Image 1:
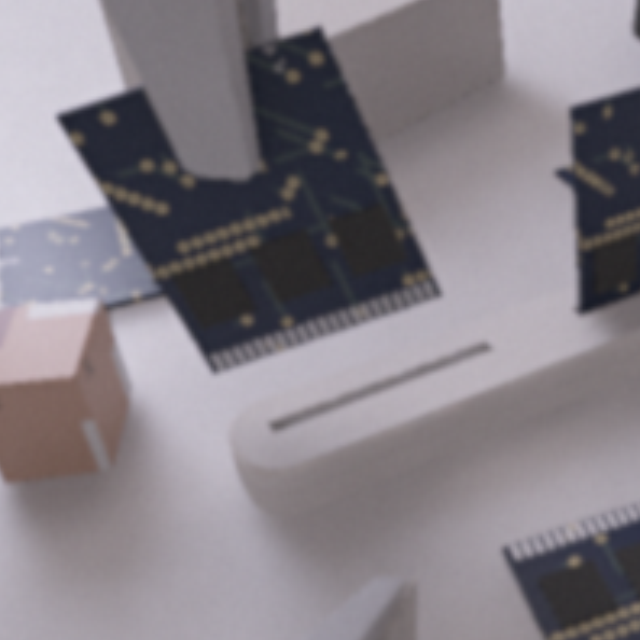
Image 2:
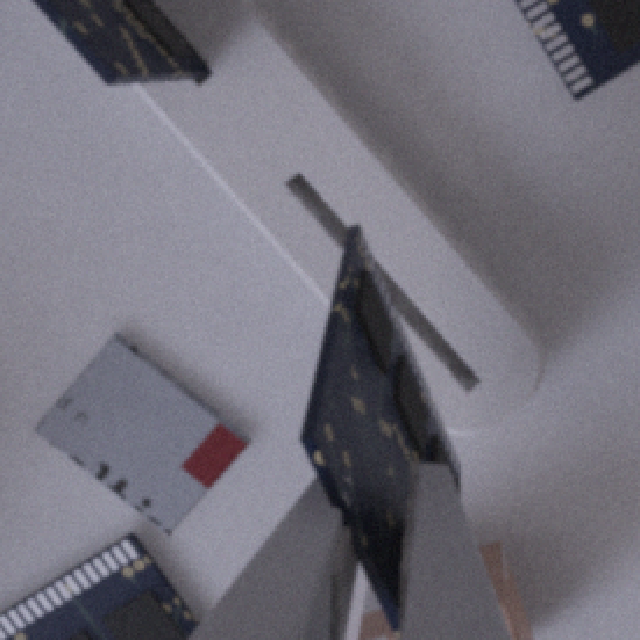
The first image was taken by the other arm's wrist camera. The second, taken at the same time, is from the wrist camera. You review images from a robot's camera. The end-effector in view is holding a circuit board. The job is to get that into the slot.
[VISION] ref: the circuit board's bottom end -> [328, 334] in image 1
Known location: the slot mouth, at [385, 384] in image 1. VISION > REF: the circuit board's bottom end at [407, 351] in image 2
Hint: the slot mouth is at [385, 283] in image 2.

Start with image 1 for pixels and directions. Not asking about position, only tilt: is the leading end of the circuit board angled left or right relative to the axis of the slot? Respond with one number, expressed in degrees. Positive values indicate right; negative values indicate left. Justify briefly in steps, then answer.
Leading end at [328, 334]
30 mm back along its center line: [254, 193]
If it were straight, that would be at [298, 191]
The difference has a component of 44.9 px left
At about 6.25 px/mm, that's 44.9 / 6.25 = 7.2 mm
Its rear end leans asin(7.2 / 30) = 14° that way, so its leading end points right
So: 14
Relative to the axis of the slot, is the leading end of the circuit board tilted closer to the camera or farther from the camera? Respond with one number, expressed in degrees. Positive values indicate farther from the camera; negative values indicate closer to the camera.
-7
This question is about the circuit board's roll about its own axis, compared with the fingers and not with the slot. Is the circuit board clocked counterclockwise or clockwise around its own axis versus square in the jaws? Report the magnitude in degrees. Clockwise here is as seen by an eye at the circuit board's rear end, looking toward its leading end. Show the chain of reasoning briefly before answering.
Across its leading end, its midline runs from [215, 372] to [441, 295]
Square in the fingers, that would run from [227, 347] to [435, 320]
So it's rolled about 21° counterclockwise
So: counterclockwise, 21°
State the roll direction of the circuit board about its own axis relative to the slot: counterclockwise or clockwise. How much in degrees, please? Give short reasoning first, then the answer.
Across its leading end, its midline runs from [215, 372] to [441, 295]
Matched to the slot, that would run from [219, 394] to [431, 277]
So it's rolled about 21° clockwise
So: clockwise, 21°
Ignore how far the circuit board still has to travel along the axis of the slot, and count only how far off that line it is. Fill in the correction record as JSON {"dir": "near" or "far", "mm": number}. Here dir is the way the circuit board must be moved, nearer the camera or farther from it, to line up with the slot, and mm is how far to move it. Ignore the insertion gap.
{"dir": "far", "mm": 0.8}
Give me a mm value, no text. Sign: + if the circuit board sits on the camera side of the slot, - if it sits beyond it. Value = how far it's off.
0.8
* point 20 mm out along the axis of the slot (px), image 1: [370, 299]
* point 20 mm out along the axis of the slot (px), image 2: [376, 311]
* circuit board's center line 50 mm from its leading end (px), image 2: [386, 583]
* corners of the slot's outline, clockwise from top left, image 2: [285, 183], [299, 171], [482, 381], [468, 392]
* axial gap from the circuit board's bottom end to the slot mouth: 14.7 mm
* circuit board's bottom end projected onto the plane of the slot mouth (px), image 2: [411, 328]
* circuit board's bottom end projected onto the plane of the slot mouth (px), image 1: [341, 395]
